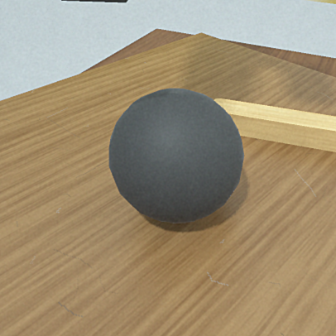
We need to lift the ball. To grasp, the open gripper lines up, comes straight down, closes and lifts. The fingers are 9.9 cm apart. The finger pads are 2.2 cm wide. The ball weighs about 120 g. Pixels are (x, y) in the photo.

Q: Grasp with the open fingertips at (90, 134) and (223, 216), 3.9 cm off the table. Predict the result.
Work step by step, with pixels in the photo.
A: Way in: clear.
The fingers overlap it by 3.2 cm from their tips.
Width at the pads: 6.8 cm
Once gripped, the pads press on it about 20° from head-on.
Weight: about 120 g
Center of mass: (178, 157), 2.0 cm horizontally from the middle of where it's gripped
The pads can hold that.
Answer: It's held firmly, and lifts cleanly.
